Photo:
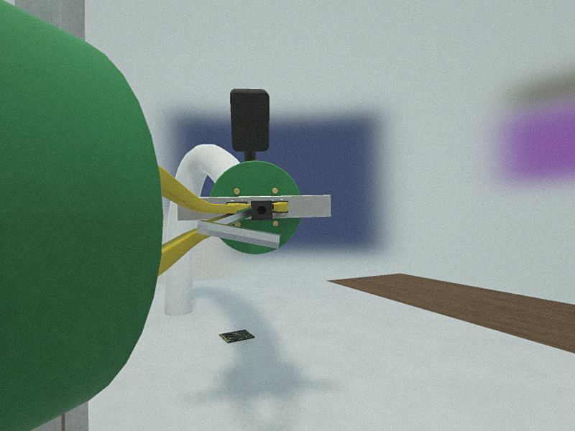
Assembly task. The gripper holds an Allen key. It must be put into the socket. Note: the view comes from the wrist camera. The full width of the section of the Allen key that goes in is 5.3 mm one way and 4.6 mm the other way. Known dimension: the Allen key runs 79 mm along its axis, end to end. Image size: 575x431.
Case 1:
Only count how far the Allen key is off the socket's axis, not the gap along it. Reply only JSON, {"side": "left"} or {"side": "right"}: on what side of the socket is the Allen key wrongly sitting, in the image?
{"side": "left"}
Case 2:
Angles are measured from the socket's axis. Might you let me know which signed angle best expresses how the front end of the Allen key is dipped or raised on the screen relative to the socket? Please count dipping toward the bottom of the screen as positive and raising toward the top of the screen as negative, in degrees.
-4°
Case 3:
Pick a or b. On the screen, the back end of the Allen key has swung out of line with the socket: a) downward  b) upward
a
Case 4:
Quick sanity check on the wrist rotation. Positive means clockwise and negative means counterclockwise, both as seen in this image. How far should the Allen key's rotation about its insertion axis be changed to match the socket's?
-11°
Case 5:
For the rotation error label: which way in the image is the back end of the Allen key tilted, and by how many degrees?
Left, 9°
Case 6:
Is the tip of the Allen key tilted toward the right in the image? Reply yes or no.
yes
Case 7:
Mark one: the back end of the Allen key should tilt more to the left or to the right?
right
